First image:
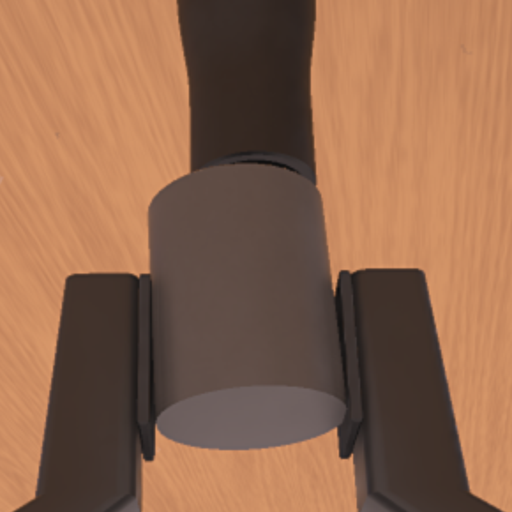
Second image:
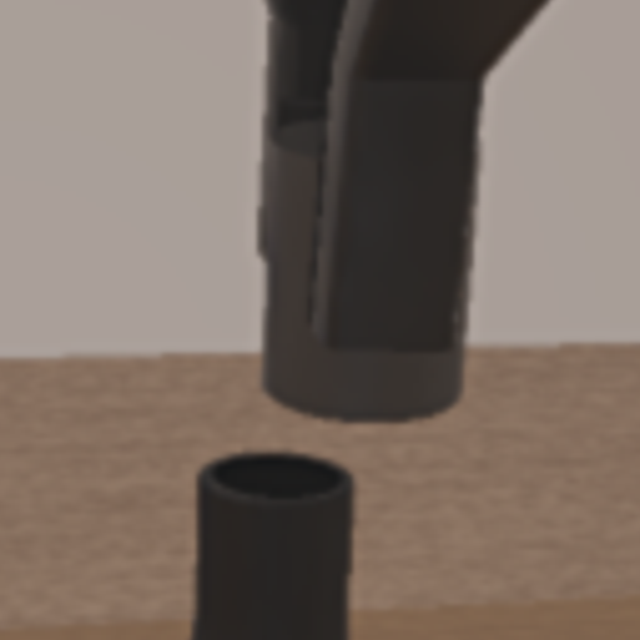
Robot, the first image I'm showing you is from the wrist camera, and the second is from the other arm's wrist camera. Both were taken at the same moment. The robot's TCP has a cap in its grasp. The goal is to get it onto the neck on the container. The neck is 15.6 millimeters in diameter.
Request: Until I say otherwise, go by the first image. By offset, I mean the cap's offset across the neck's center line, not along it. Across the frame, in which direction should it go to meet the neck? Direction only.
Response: right
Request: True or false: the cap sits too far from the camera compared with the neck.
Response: False
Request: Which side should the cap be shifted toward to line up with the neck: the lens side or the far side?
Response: the far side
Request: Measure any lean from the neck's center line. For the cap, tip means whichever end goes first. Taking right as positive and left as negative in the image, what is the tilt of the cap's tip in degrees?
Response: -2°
